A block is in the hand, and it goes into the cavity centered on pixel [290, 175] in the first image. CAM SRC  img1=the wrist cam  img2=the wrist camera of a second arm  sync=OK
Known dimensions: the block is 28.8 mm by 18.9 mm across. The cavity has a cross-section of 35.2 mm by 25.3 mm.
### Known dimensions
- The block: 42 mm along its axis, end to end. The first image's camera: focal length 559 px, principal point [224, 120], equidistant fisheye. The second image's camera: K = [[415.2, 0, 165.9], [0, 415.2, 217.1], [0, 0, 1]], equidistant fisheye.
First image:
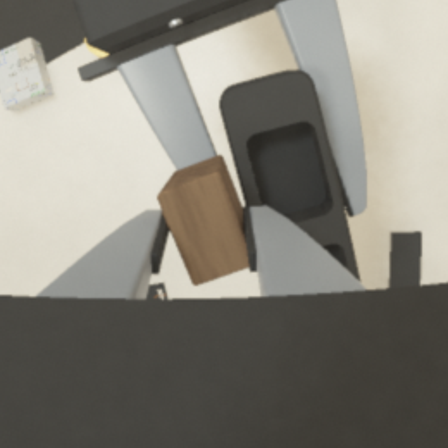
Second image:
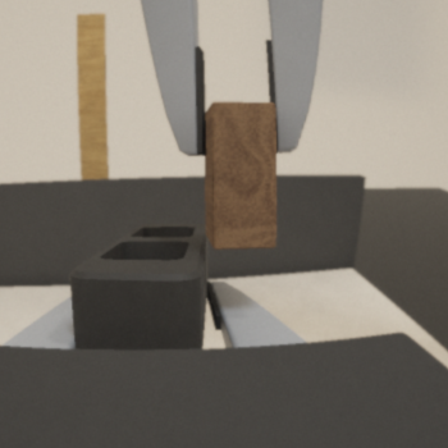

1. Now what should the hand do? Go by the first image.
Turn the block 6° clockwise, as seen from its tail end. Shift the block 28 mm right and 9 mm up in the image. Then push it straight in.
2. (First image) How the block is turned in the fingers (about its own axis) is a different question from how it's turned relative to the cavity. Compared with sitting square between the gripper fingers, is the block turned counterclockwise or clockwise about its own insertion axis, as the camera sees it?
Counterclockwise
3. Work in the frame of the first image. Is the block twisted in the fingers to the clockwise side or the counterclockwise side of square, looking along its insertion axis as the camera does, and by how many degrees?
the counterclockwise side, 19 degrees
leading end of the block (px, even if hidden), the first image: [211, 200]
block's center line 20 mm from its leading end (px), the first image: [209, 213]
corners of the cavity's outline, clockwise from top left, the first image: [243, 136], [312, 118], [335, 212], [268, 230]
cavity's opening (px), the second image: [148, 249]
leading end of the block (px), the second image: [237, 240]
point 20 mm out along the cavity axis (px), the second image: [147, 188]
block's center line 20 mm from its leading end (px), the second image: [237, 178]
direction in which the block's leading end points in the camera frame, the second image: [0.02, 0.99, 0.12]
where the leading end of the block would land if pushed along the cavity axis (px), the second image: [237, 249]
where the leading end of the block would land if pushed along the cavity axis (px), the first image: [212, 198]
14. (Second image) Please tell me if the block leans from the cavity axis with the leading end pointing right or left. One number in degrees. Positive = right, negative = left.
0
